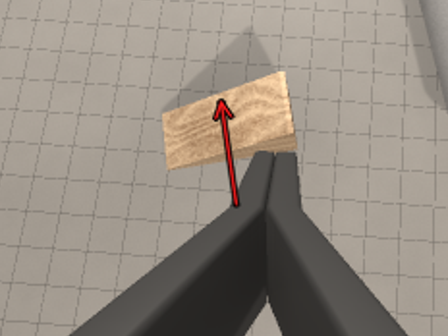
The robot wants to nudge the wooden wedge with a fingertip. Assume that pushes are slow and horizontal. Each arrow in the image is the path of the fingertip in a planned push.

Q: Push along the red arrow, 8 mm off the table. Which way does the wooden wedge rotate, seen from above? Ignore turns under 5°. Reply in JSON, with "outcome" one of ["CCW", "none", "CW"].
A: {"outcome": "CW"}
